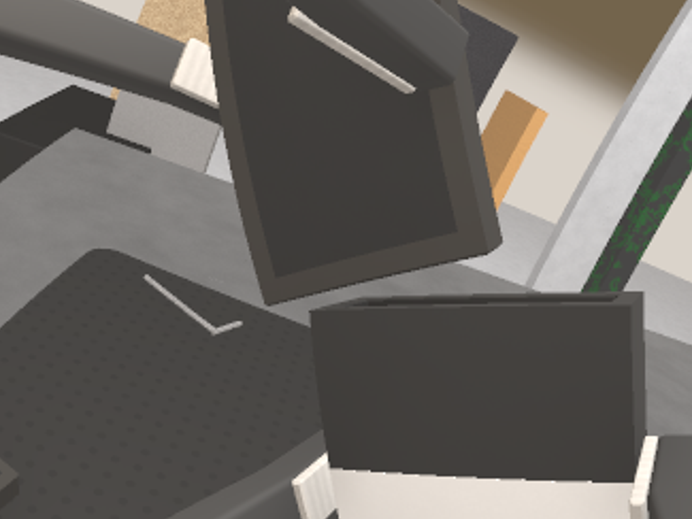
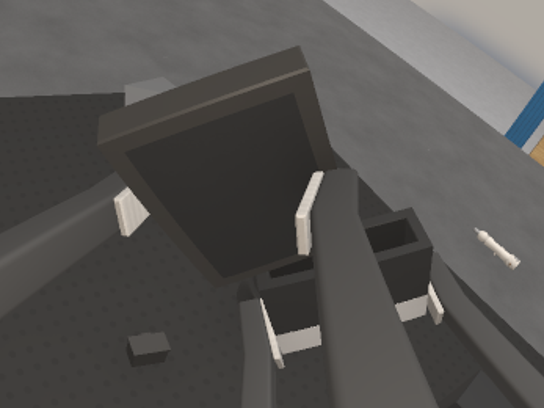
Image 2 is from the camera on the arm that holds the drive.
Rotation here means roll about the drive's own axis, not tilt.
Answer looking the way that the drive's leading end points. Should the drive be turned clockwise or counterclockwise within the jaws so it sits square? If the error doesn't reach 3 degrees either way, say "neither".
clockwise
